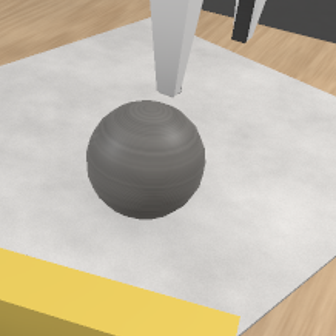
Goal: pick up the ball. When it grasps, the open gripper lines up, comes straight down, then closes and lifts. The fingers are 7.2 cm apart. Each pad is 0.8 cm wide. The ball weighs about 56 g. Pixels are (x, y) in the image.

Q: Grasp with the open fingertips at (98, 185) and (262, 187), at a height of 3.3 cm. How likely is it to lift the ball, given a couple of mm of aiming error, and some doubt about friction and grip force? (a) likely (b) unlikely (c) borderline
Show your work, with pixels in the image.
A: Way in: clear.
The fingers overlap it by 1.0 cm from their tips.
They only catch its edge, so the first finger pushes it aside.
Answer: b
